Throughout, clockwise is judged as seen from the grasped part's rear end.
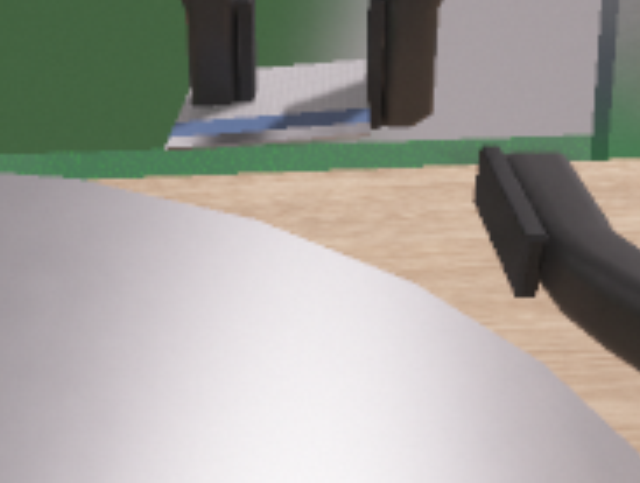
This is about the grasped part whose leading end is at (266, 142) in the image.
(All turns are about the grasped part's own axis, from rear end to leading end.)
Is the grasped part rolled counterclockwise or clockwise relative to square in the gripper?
clockwise

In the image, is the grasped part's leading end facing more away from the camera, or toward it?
toward
